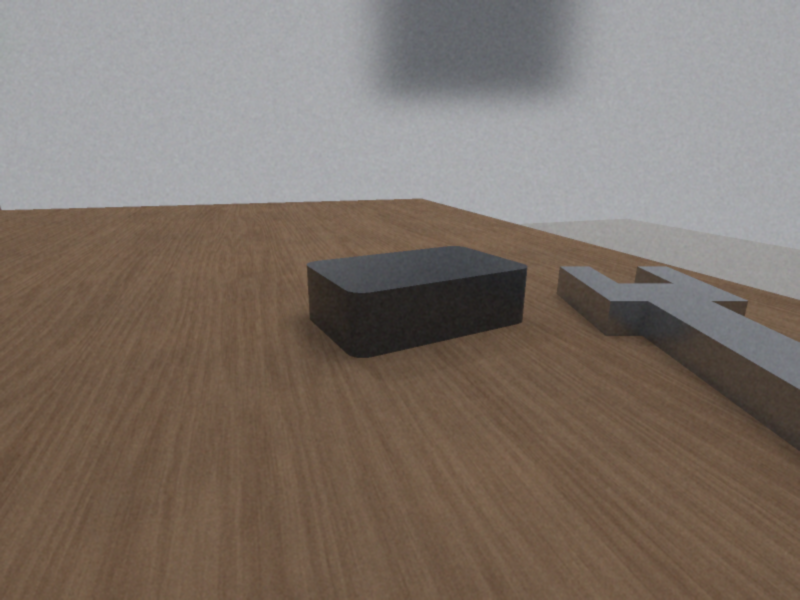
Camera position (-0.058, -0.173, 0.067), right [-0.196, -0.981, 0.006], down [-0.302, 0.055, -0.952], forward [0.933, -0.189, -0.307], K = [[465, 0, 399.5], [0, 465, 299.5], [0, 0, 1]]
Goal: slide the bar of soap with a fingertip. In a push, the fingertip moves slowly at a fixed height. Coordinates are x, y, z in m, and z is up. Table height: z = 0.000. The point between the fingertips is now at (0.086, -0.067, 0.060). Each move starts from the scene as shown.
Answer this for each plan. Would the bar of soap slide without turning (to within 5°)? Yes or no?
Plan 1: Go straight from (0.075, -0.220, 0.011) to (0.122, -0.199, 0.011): No
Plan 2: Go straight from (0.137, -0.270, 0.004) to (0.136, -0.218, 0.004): No
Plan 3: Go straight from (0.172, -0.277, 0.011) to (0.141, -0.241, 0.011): Yes
